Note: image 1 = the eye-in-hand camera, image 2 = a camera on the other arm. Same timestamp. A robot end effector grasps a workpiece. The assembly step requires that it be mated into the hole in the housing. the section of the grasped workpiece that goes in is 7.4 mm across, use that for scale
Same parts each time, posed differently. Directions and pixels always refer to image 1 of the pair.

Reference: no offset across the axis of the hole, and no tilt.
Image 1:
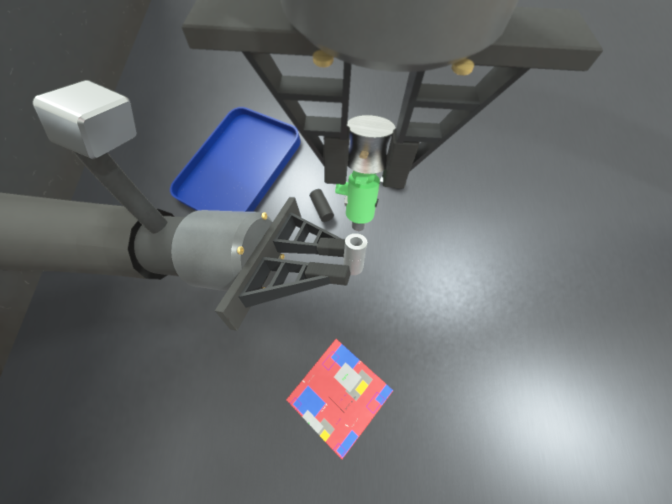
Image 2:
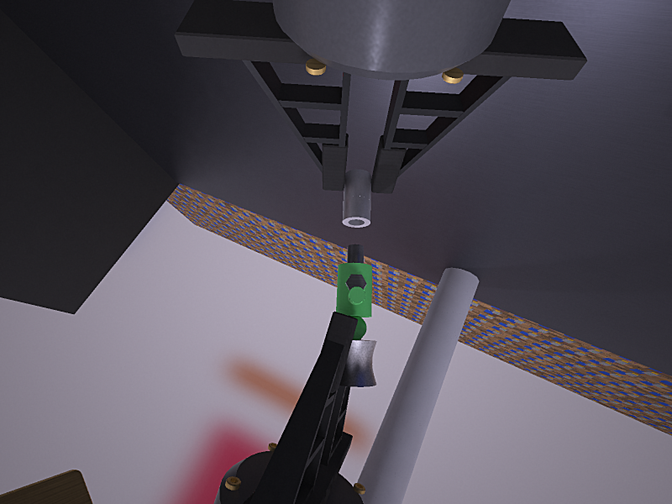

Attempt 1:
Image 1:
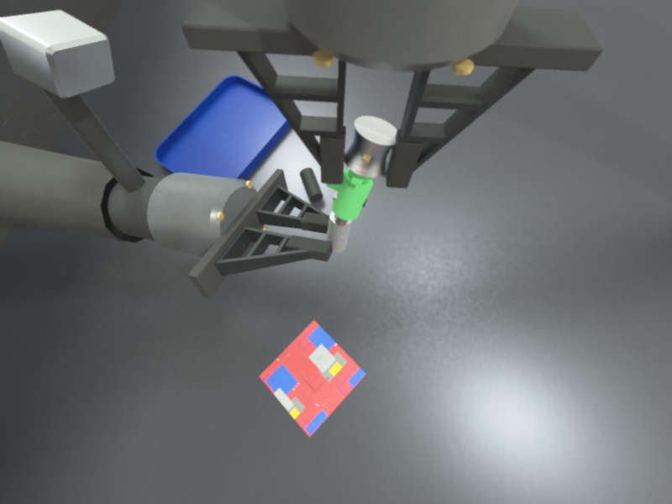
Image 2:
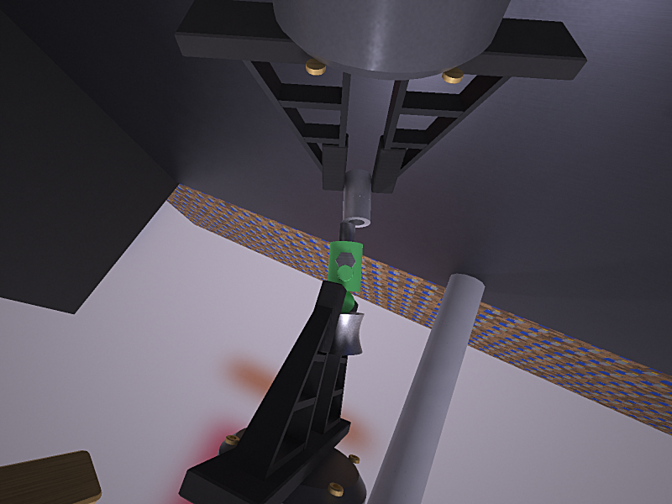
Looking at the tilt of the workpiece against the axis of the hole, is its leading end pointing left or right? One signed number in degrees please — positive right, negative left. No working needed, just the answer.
-8
